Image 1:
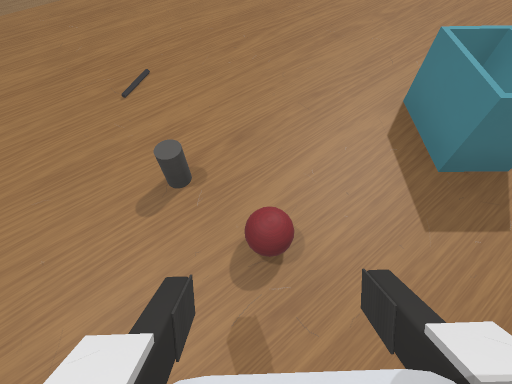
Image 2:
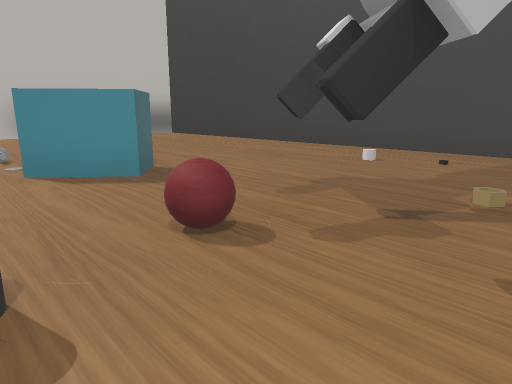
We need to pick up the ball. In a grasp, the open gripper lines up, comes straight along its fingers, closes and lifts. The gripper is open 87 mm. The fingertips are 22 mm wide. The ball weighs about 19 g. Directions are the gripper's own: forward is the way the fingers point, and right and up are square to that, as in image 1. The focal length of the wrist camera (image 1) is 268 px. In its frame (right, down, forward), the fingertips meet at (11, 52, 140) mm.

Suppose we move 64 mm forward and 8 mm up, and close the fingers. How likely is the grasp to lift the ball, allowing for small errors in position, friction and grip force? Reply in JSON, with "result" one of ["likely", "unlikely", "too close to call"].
{"result": "too close to call"}
